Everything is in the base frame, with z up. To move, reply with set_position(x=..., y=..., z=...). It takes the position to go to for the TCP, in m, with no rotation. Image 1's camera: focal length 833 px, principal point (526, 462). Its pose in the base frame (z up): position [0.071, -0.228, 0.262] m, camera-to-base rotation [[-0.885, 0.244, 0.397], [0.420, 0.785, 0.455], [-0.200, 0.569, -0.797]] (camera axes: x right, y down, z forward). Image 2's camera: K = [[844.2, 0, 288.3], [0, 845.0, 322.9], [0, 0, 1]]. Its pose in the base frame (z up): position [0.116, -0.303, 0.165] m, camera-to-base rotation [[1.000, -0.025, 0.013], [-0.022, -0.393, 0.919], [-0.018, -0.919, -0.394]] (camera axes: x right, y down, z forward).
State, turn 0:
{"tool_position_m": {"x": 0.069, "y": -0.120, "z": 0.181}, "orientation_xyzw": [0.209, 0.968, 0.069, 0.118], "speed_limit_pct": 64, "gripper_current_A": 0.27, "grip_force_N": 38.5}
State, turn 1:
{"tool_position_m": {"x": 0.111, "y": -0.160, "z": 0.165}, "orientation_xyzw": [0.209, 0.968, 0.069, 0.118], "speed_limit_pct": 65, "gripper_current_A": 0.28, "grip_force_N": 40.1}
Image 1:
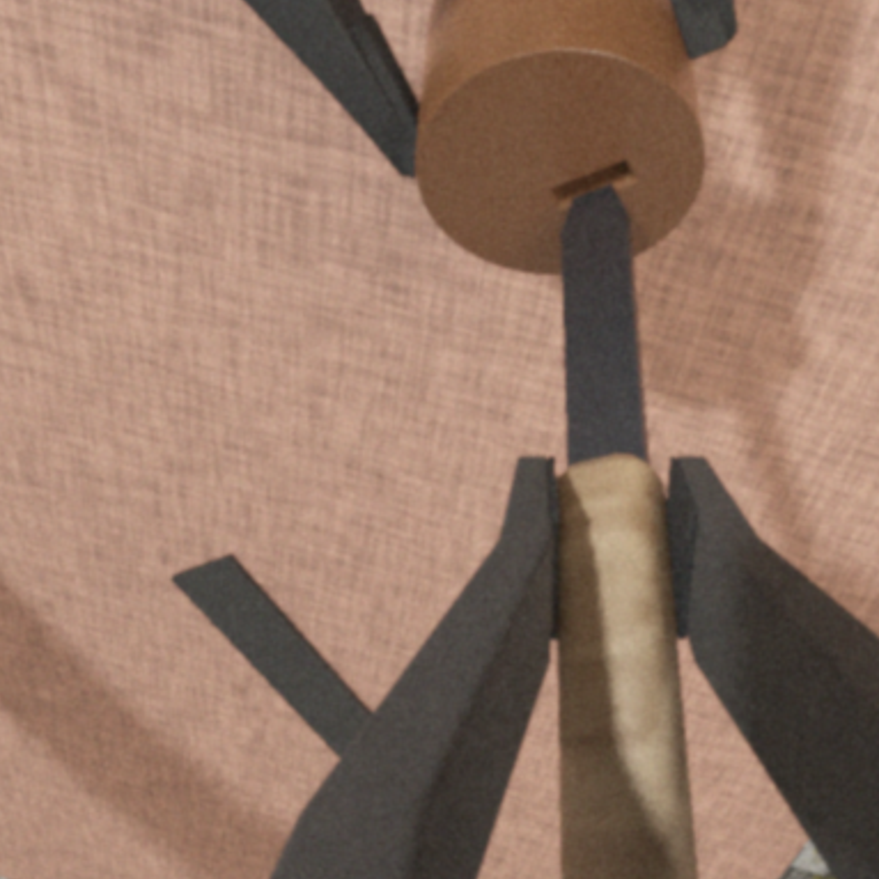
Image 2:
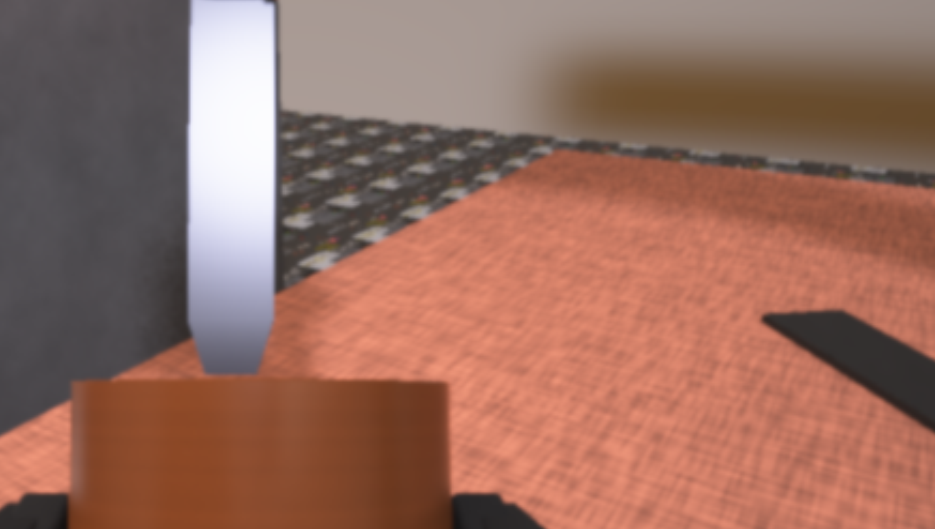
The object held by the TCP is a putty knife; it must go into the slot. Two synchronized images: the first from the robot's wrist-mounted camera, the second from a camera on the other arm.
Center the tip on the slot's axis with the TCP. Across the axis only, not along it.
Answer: set_position(x=0.111, y=-0.160, z=0.165)

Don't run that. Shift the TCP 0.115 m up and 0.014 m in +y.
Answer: set_position(x=0.111, y=-0.146, z=0.280)
